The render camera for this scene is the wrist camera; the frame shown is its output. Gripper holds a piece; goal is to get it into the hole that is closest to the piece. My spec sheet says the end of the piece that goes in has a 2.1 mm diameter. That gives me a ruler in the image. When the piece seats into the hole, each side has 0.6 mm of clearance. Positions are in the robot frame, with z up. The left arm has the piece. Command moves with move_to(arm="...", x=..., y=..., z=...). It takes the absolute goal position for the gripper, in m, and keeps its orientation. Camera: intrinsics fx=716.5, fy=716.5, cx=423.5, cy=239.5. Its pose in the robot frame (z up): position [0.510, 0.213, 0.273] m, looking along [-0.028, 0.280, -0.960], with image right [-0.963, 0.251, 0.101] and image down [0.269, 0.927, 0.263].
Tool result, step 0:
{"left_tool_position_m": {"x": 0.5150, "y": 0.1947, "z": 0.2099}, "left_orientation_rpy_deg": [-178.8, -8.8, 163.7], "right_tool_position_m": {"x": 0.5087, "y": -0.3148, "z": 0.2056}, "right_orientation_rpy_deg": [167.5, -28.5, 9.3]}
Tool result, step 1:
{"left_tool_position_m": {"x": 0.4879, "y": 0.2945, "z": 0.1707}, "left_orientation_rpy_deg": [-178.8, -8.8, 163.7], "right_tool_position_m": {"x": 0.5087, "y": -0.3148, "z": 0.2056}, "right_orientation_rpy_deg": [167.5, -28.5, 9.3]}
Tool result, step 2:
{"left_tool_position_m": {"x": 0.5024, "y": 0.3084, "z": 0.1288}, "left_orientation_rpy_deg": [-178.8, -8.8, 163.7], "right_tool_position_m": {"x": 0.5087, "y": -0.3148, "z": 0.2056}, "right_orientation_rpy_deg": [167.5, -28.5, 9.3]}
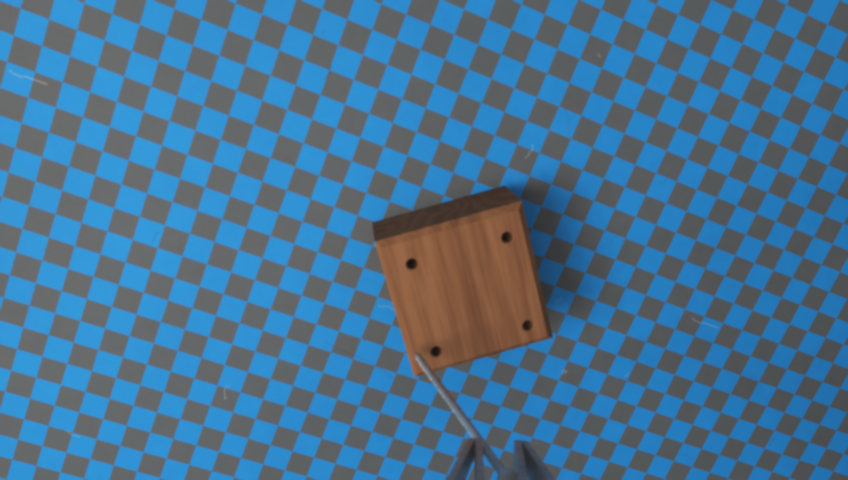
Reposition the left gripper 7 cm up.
move_to(arm="left", x=0.5024, y=0.3084, z=0.1988)
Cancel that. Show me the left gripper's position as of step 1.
{"x": 0.4879, "y": 0.2945, "z": 0.1707}
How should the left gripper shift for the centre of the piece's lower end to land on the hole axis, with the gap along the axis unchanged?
move_to(arm="left", x=0.4960, y=0.3111, z=0.1288)
